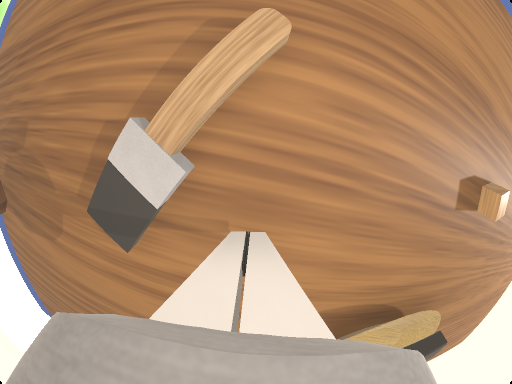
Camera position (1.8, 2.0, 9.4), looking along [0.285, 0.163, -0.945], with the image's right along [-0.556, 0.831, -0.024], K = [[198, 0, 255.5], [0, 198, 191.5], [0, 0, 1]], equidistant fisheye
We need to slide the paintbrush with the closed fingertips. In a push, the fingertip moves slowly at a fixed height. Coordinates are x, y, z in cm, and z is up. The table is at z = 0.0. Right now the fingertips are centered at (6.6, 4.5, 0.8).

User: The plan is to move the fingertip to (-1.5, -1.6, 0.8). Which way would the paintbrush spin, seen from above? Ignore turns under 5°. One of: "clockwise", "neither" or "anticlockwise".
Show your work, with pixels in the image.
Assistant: The push goes from (248, 237) to (234, 26).
In the image, it goes mostly up.
The center of mass is at (156, 151).
The push's line passes right of the center of mass.
Pushing up, right of the center of mass, turns it counterclockwise.
Answer: anticlockwise

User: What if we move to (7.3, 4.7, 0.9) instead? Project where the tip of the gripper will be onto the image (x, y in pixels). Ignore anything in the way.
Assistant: (243, 248)
